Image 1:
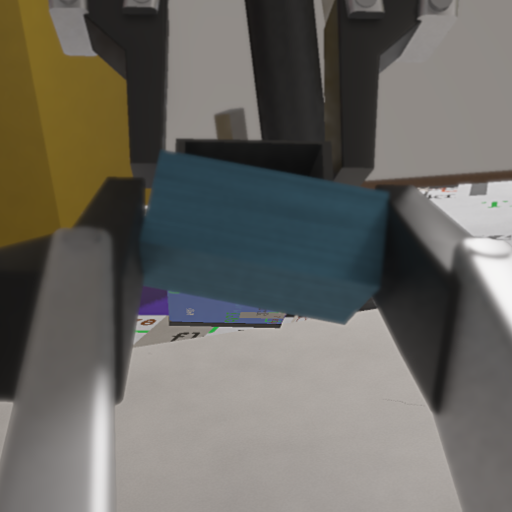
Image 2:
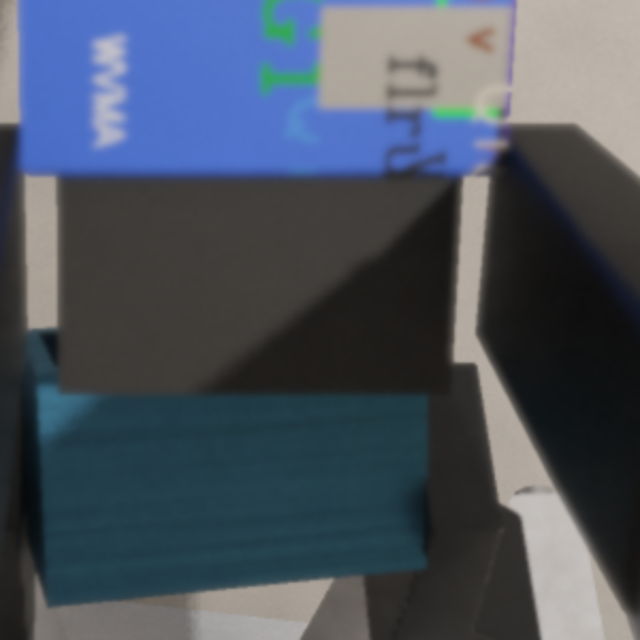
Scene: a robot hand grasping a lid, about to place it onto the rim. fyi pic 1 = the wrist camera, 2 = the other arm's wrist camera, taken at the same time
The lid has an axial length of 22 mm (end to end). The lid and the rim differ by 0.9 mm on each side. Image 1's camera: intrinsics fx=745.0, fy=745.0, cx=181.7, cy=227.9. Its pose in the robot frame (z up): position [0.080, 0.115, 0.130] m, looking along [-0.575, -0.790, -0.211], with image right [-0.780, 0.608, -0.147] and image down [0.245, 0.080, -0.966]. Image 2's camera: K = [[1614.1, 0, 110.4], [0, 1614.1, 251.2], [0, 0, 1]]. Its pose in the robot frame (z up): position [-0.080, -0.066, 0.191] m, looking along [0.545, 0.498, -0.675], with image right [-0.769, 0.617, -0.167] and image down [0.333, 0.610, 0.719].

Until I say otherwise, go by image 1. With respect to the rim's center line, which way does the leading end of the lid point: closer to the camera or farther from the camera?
Closer
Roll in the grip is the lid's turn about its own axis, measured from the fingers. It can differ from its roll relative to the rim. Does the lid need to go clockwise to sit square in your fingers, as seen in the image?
No
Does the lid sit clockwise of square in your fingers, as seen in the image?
Yes
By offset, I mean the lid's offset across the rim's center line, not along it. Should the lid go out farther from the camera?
Yes
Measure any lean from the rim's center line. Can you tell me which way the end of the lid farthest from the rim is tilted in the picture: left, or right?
Right
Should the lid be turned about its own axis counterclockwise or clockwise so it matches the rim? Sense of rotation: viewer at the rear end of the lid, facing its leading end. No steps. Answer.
Counterclockwise
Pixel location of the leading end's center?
[249, 264]
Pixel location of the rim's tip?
[253, 163]
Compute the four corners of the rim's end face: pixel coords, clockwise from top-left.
[175, 138], [331, 141], [333, 189], [174, 185]
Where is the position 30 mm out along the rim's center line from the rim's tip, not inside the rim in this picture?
[271, 78]
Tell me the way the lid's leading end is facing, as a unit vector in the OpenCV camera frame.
[-0.03, 0.37, 0.93]
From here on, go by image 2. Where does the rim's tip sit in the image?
[249, 373]
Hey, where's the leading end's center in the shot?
[216, 335]
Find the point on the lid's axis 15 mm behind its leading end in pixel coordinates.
[219, 489]
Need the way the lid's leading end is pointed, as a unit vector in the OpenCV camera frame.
[-0.03, -0.98, -0.21]
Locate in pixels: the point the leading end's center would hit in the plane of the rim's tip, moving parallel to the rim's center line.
[217, 301]
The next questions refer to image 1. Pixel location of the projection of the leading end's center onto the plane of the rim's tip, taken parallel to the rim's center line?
[248, 269]
